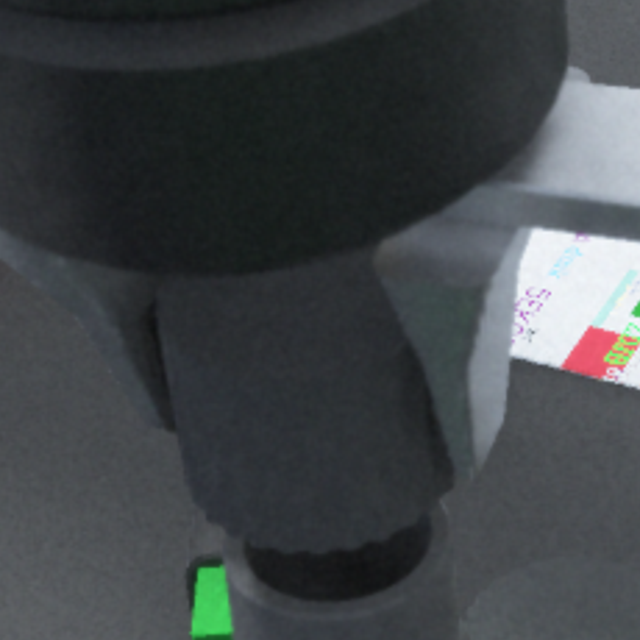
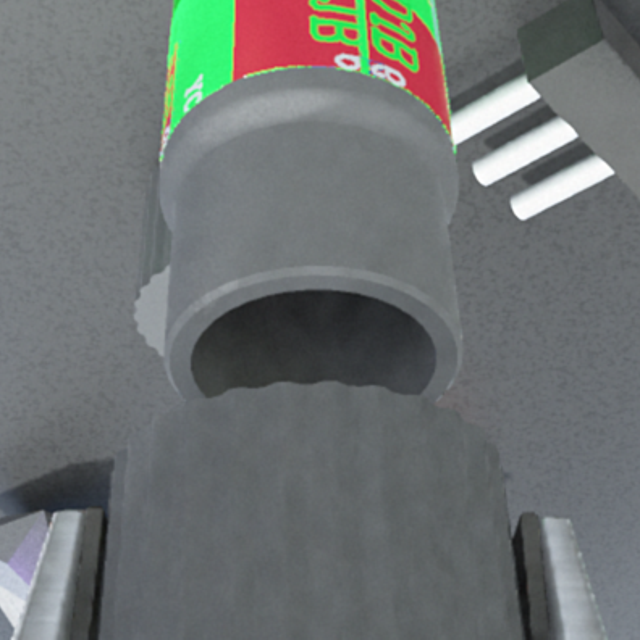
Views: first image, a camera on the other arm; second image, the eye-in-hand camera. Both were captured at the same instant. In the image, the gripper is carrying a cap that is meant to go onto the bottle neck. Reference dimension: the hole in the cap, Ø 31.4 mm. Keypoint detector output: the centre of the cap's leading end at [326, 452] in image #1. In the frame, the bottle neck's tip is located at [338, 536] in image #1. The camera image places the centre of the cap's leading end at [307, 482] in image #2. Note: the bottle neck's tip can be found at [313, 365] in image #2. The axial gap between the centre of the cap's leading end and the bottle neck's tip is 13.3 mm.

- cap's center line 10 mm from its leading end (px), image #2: [309, 588]
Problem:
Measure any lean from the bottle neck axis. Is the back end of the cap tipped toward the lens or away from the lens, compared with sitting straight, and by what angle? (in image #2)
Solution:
Away from the lens, 3°
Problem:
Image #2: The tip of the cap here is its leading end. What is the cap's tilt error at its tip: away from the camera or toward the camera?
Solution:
The tip is off by 3° toward the camera.
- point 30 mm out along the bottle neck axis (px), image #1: [321, 350]
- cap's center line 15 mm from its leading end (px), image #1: [315, 362]
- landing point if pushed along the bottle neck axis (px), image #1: [333, 531]
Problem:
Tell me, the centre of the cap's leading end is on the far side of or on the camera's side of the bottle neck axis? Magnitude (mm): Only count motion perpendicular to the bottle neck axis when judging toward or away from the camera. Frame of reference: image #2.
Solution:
camera's side, 0.6 mm
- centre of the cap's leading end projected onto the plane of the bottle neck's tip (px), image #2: [304, 362]
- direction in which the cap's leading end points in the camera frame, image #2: [-0.02, -0.75, 0.66]
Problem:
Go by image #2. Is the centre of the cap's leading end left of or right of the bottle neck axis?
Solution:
left
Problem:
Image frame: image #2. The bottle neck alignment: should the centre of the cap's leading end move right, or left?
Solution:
right
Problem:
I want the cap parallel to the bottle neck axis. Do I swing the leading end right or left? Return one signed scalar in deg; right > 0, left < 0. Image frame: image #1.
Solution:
-2
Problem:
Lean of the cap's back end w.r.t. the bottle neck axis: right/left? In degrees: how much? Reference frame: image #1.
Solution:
left, 2°
